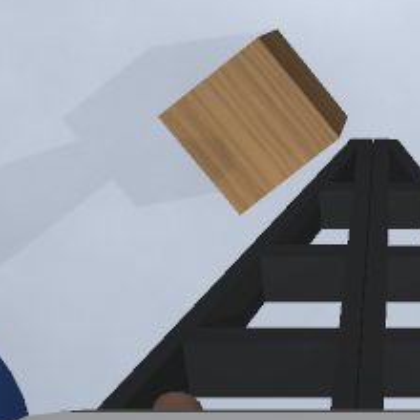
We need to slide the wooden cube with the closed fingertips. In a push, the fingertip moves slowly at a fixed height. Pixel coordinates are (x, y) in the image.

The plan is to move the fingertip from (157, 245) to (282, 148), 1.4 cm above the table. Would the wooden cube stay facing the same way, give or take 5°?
No
